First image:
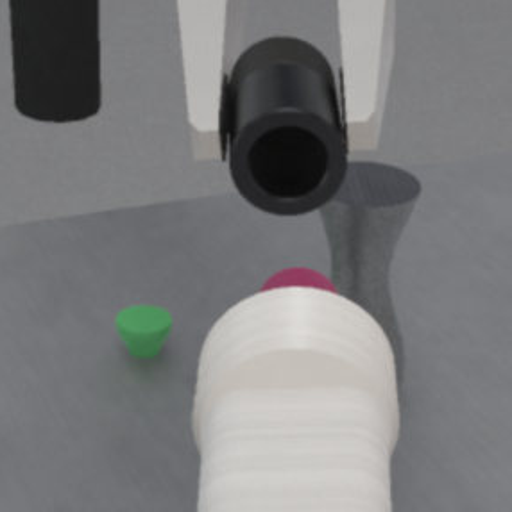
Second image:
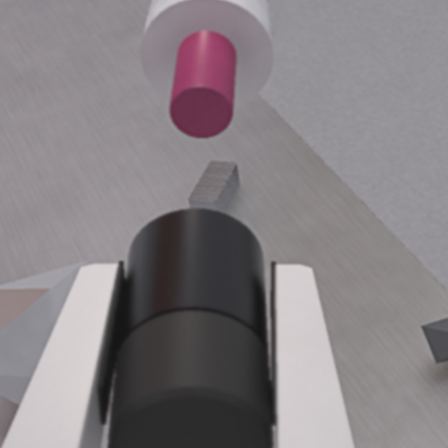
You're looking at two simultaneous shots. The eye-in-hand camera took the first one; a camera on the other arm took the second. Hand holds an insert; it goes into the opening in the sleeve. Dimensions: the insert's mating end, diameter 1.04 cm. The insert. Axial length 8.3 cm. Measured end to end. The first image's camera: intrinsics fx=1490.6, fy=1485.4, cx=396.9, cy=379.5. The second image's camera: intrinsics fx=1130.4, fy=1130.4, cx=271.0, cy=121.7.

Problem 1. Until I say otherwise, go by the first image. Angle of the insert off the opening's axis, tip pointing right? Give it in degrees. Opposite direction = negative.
3
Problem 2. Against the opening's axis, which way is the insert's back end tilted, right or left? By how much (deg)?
Left, 3 deg
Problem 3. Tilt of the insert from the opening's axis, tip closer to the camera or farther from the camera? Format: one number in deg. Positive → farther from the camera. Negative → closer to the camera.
1
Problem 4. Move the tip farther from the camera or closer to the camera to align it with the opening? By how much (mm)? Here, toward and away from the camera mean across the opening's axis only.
Closer, 1 mm
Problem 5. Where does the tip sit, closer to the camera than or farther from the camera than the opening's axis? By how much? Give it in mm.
Farther, 1 mm
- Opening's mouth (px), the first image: [288, 164]
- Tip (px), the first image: [298, 301]
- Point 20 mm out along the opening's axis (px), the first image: [293, 224]
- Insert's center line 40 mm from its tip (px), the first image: [295, 481]
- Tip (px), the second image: [201, 113]
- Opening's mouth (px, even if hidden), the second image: [195, 261]
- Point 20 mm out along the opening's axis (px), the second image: [198, 173]
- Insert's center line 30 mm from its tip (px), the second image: [210, 23]
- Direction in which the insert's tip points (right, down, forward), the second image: [-0.01, 0.55, -0.84]
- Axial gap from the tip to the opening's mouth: 39 mm
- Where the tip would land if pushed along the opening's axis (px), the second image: [197, 270]
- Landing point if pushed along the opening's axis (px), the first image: [288, 173]
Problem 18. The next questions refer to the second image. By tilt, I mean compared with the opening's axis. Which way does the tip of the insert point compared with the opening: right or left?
Left
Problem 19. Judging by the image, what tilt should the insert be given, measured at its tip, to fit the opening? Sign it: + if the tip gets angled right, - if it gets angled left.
2°
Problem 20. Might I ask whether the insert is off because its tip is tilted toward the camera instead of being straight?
No
